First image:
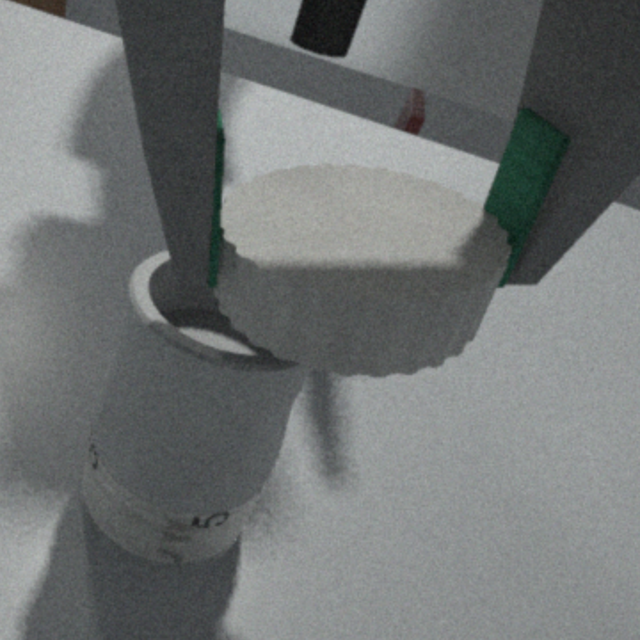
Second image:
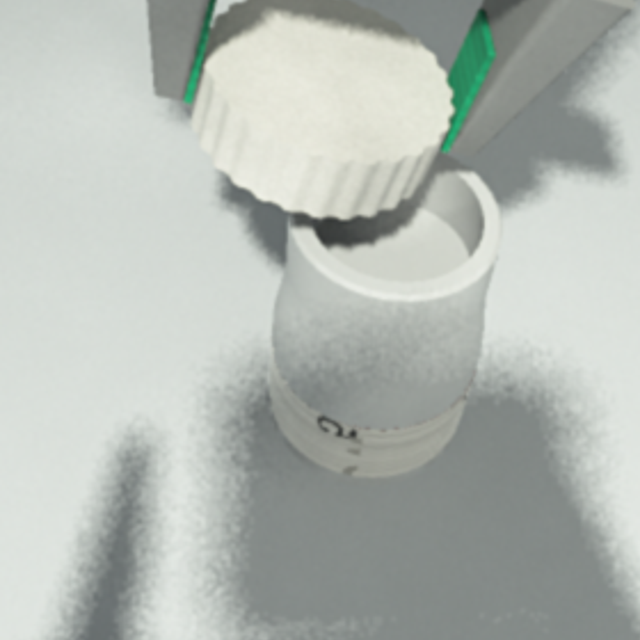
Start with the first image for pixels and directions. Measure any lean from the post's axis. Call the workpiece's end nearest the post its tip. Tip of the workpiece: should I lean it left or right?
Left.
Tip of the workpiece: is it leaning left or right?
Right.
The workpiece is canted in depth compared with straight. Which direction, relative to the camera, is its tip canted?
Away from the camera
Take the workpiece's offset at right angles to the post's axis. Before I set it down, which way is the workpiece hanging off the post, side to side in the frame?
Right
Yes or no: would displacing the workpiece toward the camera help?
No
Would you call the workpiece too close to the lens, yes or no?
Yes
